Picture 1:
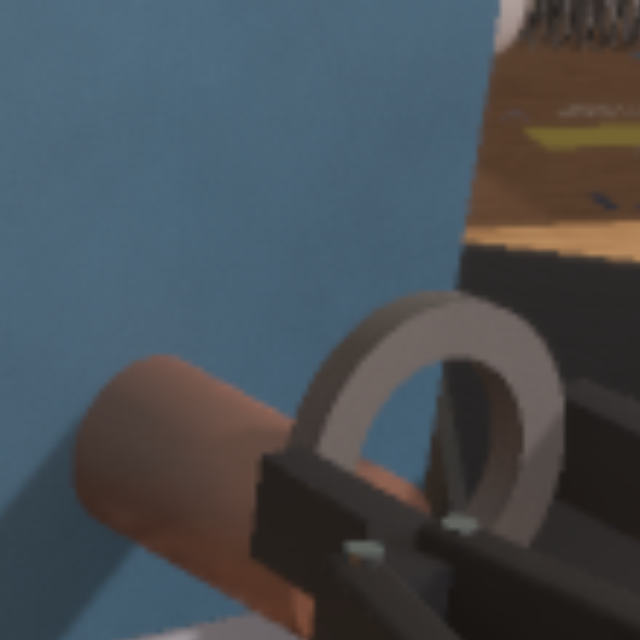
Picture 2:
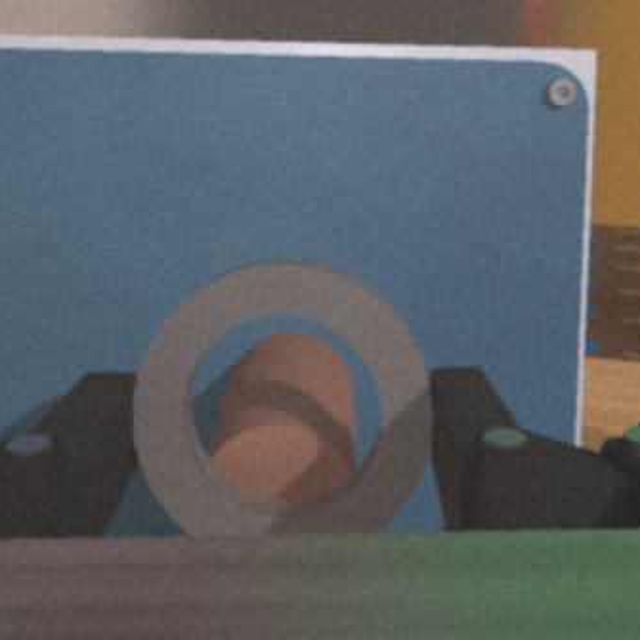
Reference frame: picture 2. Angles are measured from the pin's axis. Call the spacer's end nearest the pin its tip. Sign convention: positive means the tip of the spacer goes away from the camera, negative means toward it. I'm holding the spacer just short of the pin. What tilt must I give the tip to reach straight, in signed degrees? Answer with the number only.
-5

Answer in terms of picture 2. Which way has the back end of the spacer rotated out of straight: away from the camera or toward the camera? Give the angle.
Toward the camera, 5°

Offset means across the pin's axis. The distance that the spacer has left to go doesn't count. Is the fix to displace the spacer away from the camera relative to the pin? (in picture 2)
Yes

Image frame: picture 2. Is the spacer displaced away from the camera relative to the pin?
No

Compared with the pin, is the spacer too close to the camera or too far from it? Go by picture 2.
Too close

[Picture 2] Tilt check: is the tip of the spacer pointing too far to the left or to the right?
right

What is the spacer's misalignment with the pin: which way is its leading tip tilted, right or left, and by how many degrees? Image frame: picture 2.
Right, 4 degrees

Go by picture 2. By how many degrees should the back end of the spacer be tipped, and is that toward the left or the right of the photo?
4°, toward the right.
